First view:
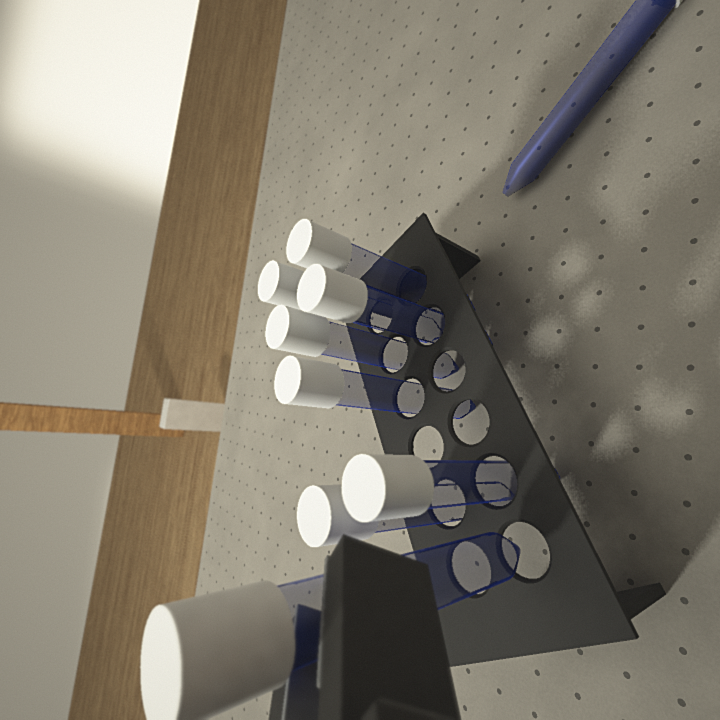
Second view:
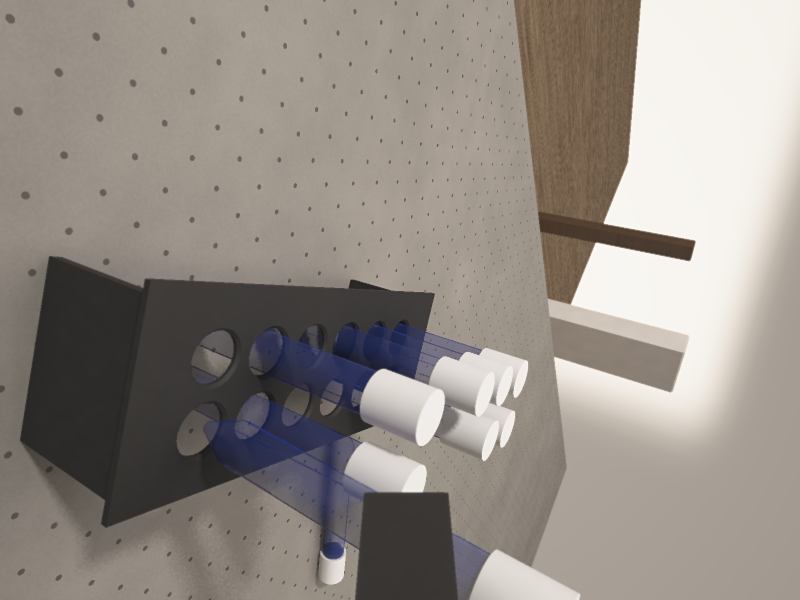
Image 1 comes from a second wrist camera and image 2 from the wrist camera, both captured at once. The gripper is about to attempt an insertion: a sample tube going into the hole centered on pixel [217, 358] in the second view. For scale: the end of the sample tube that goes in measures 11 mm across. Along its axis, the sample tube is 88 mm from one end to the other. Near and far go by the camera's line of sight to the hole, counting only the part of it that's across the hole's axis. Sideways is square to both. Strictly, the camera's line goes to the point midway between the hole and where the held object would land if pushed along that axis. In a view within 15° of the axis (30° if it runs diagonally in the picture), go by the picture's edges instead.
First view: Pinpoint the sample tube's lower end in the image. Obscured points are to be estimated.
x=515, y=549
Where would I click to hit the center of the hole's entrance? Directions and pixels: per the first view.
x=468, y=567
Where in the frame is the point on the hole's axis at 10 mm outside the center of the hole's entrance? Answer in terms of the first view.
x=446, y=573
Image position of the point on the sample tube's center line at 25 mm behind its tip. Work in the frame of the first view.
x=460, y=568
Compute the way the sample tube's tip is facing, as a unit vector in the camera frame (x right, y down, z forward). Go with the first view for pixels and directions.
[0.73, 0.15, 0.67]
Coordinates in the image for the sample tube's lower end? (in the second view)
x=207, y=426
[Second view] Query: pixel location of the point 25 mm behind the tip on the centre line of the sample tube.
x=283, y=470
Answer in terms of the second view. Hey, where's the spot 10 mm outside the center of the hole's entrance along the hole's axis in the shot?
x=247, y=372
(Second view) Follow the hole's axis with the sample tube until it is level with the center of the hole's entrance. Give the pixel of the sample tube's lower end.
x=205, y=425
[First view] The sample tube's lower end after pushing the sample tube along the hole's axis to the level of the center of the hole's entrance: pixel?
x=516, y=549
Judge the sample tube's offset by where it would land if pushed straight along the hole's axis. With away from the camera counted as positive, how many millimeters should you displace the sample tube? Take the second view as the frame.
-8.0 mm
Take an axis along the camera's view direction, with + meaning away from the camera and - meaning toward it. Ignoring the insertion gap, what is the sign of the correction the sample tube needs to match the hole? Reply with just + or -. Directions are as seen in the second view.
-
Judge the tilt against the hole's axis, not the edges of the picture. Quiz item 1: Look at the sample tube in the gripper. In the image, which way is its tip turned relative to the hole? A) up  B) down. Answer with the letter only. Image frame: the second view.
A
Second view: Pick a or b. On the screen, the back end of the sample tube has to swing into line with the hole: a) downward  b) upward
b
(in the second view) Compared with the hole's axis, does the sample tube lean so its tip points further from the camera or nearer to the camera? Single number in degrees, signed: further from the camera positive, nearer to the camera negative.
1
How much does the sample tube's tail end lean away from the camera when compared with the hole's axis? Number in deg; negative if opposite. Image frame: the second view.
-1
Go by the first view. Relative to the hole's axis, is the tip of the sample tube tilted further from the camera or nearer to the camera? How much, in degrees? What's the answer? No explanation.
1° further
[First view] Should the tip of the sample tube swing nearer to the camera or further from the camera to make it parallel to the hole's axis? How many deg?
1° nearer
